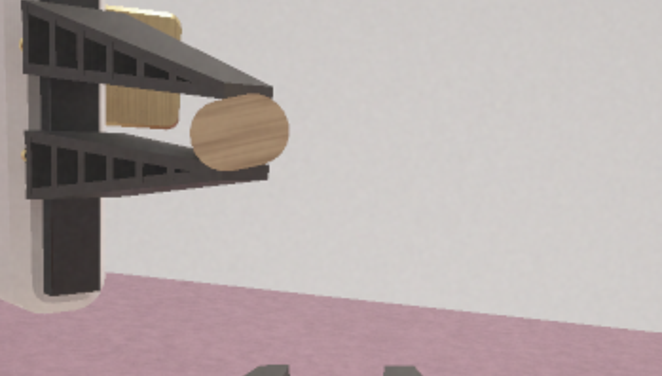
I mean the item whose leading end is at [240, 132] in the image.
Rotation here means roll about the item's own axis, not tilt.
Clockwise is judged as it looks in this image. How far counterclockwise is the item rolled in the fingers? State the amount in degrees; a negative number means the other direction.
16.2
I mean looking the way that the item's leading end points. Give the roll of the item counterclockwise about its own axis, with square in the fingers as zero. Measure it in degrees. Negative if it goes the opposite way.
-16.2
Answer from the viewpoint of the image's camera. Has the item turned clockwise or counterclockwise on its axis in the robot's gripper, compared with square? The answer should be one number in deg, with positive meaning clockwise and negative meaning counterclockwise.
-16.2
